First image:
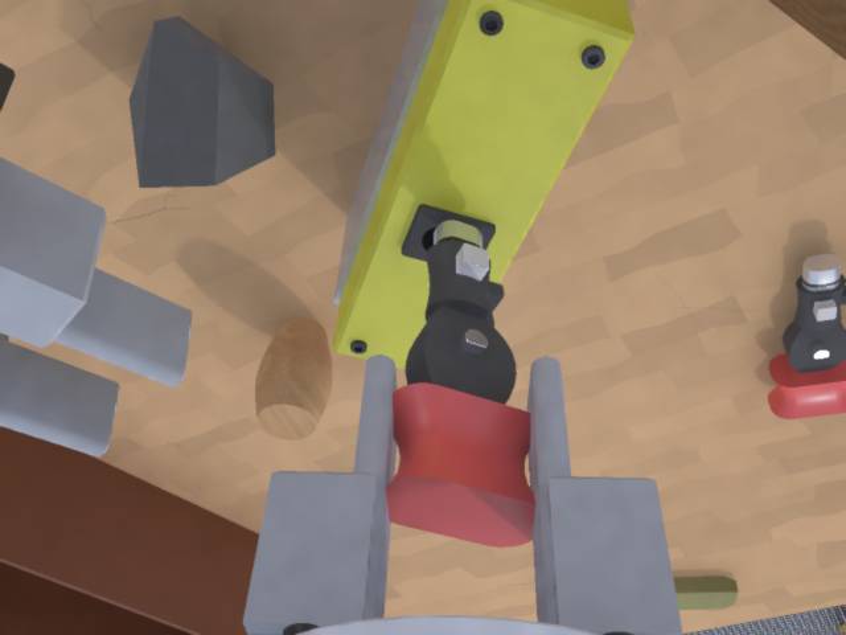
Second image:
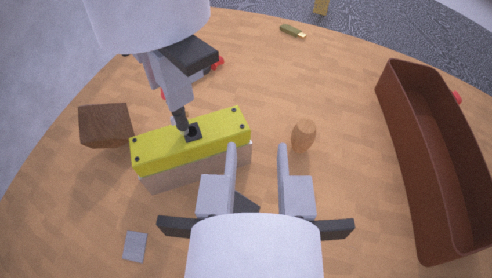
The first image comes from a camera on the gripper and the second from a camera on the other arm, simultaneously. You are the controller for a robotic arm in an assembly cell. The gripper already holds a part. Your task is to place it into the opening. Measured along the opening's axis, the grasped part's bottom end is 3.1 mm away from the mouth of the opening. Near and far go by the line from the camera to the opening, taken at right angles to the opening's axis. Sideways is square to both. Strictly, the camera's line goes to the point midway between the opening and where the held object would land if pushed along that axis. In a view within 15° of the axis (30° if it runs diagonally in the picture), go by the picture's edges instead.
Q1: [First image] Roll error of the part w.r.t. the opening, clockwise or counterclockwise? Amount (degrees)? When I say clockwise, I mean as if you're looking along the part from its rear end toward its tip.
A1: 6° clockwise

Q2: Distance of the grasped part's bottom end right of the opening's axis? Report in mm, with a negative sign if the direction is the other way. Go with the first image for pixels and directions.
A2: 2.1

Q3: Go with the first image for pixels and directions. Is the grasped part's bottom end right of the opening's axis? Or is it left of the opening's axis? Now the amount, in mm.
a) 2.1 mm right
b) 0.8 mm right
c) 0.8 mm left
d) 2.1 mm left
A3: a

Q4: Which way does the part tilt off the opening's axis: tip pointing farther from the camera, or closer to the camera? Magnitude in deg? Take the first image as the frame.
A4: 0°

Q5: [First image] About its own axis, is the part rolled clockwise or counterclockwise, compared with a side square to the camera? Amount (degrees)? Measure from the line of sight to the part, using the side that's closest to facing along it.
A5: 26° clockwise

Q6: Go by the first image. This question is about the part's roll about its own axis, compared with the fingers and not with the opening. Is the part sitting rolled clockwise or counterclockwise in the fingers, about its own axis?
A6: Clockwise

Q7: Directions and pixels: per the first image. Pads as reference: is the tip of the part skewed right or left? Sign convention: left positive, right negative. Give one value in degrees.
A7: 1

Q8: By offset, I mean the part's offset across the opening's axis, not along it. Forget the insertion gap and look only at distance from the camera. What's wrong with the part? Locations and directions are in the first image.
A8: Too close to the camera.

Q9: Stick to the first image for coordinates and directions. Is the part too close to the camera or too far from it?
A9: Too close
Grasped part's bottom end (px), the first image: (458, 234)
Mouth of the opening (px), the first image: (447, 243)
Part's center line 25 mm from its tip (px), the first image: (459, 325)
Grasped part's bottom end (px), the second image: (184, 130)
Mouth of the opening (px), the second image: (191, 131)
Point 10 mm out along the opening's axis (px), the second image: (189, 123)
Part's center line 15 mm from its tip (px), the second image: (180, 118)
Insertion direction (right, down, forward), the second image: [-0.01, 0.60, 0.80]
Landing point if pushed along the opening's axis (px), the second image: (185, 132)
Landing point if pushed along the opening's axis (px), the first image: (458, 225)
